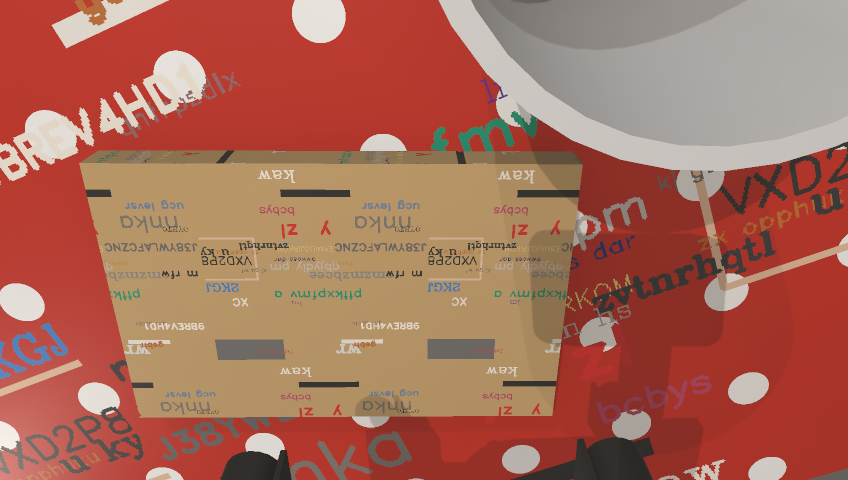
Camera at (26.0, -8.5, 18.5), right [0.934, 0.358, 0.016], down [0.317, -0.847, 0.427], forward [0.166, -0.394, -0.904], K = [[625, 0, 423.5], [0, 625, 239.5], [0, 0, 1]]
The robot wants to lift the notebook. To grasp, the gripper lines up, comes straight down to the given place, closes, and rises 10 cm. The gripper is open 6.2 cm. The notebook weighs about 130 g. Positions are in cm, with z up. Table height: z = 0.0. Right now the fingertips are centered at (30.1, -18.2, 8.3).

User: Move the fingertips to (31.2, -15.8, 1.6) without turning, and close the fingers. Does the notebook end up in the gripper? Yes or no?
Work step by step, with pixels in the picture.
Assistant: Open fingertips: (387, 265) and (591, 257)
Their height above the table: 1.6 cm
Way in: clear.
Between the pads: nothing. They close 0.4 cm short of it.
Answer: No
